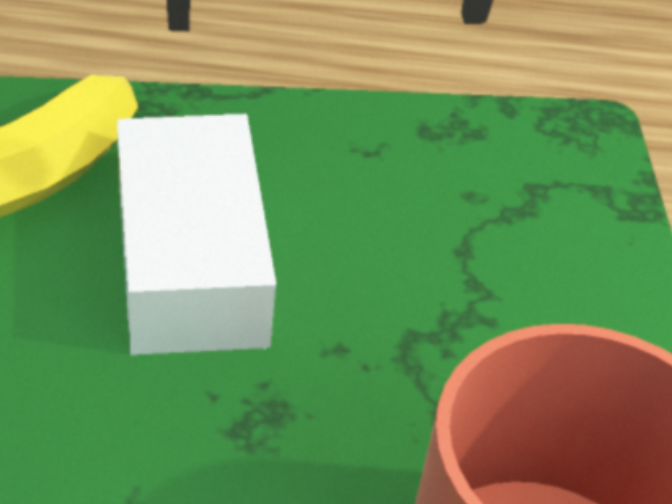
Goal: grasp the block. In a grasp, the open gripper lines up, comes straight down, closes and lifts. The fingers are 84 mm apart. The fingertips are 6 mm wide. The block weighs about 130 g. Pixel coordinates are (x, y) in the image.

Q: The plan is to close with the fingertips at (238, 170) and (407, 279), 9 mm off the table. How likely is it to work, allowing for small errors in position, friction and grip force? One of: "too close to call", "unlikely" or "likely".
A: unlikely
